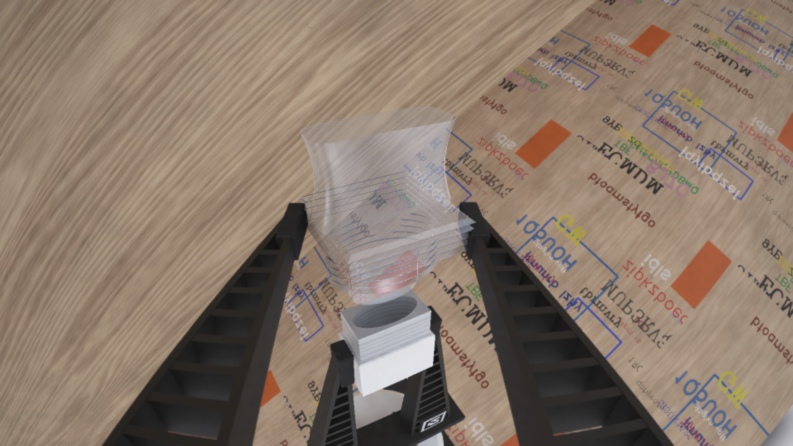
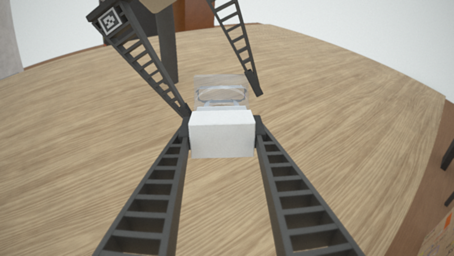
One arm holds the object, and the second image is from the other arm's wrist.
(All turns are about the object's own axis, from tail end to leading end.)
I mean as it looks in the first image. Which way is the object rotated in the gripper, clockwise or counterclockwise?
counterclockwise
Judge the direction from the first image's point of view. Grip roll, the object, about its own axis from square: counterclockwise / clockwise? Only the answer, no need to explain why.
counterclockwise
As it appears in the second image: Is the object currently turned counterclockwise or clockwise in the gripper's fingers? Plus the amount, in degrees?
clockwise, 27 degrees
